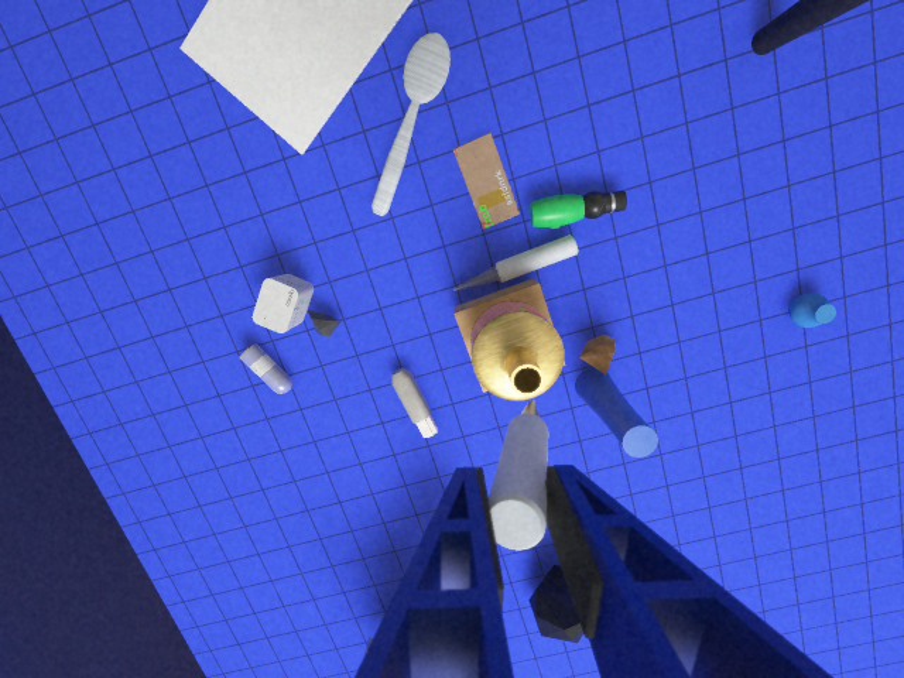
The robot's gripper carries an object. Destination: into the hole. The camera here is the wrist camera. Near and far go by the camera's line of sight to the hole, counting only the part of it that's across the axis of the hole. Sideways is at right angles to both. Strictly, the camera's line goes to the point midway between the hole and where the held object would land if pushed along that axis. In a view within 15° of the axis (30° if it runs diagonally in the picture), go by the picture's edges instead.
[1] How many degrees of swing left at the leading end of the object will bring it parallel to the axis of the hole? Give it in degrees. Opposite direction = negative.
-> 9

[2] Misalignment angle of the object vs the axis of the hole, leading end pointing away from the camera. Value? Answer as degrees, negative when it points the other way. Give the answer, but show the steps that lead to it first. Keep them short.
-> Leading end at (532, 401)
50 mm back along its center line: (524, 451)
If it were straight, that would be at (556, 463)
The difference has a component of 19.4 px closer to the camera
At about 2.83 px/mm, that's 19.4 / 2.83 = 6.9 mm
Its tail end leans asin(6.9 / 50) = 8° that way, so its leading end points farther from the camera
Answer: 8

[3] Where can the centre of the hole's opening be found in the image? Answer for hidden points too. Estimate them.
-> (527, 380)

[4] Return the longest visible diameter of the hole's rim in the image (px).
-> 28 px

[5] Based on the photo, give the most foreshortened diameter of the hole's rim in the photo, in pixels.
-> 26 px

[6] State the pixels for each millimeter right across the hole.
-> 2.0

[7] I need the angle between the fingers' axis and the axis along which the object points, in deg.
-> 18 deg

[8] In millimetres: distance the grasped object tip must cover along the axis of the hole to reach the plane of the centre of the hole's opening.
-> 28.3 mm

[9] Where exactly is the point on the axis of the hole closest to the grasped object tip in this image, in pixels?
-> (536, 403)

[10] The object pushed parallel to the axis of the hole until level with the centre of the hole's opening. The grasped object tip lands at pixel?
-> (523, 379)
